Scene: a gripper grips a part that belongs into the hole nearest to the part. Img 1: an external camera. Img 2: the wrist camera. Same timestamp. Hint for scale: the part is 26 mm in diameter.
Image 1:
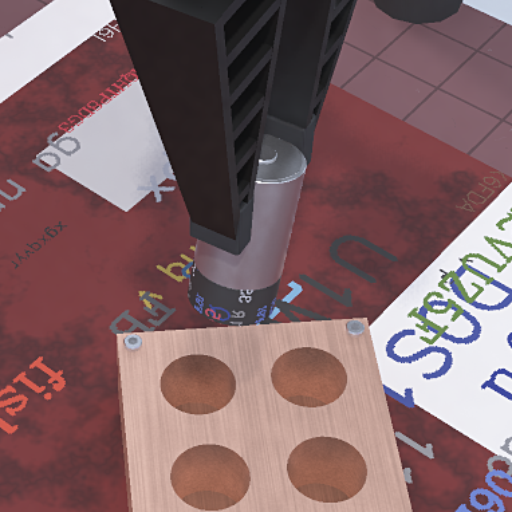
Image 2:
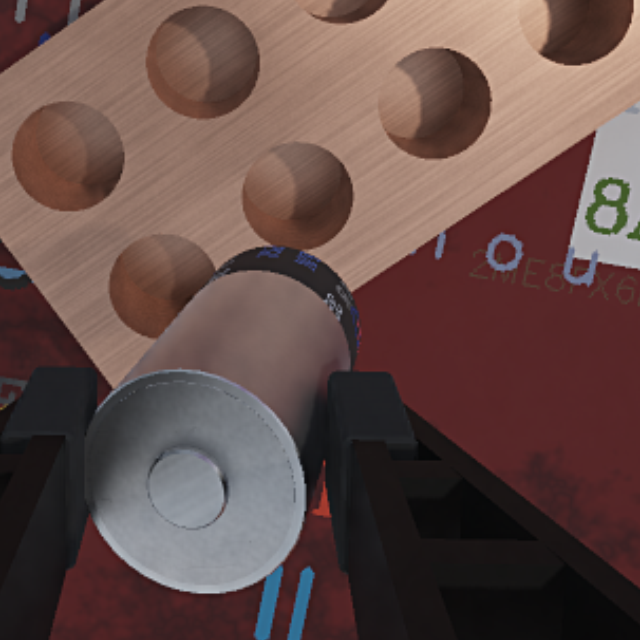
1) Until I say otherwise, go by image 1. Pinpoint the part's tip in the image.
(230, 299)

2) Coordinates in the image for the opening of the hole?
(210, 476)

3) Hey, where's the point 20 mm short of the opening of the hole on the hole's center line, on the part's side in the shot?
(212, 442)

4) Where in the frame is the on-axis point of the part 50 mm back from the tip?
(259, 156)

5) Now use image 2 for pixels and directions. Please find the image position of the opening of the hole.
(297, 196)

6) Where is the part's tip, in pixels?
(278, 325)

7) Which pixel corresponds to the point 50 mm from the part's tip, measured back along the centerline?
(189, 484)

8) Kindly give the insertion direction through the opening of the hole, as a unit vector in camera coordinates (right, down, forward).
[0.00, -0.14, 0.99]

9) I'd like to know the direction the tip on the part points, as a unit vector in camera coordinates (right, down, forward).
[0.24, -0.13, 0.96]

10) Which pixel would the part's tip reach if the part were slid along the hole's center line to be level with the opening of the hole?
(264, 199)

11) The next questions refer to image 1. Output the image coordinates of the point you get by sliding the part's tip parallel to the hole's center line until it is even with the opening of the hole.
(220, 459)

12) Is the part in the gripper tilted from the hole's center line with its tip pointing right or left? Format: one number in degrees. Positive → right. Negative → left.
-6.1

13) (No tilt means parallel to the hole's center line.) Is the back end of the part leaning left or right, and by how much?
Right, 6.1°

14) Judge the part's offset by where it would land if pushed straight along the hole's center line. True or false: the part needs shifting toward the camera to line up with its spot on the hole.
True

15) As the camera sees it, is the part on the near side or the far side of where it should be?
the far side

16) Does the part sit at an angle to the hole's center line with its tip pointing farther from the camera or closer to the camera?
Closer

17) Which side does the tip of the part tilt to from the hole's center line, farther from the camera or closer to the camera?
Closer

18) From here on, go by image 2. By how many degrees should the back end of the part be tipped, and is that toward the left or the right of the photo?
13.6°, toward the right.
